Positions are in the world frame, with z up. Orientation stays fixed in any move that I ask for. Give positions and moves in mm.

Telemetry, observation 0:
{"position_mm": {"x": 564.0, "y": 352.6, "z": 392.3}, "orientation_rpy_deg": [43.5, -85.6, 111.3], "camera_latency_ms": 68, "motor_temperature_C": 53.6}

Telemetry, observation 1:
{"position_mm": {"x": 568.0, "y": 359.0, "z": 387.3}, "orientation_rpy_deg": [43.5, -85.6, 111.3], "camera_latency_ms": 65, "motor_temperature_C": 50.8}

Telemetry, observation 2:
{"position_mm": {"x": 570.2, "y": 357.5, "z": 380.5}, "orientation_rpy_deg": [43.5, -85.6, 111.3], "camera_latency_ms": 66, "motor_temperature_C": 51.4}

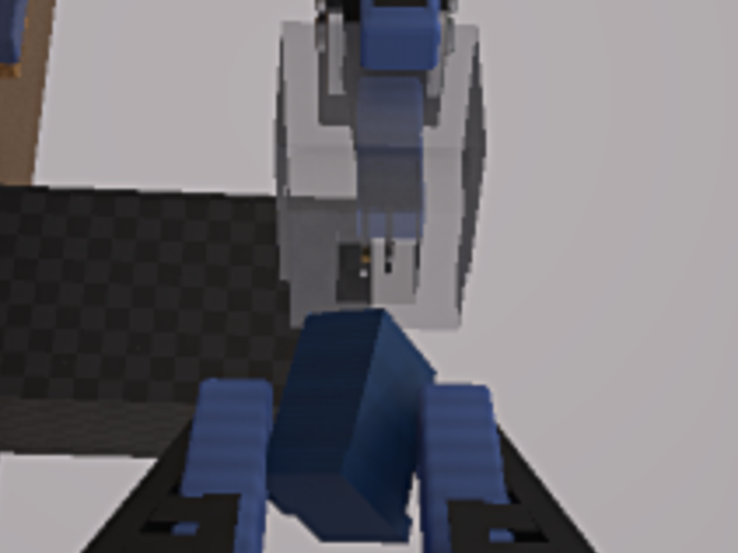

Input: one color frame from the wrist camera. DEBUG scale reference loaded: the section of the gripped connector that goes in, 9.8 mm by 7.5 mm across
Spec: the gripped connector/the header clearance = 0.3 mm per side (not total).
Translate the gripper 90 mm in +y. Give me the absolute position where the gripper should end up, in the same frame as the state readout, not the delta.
{"x": 570.2, "y": 447.5, "z": 380.5}
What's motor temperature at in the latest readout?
51.4 C
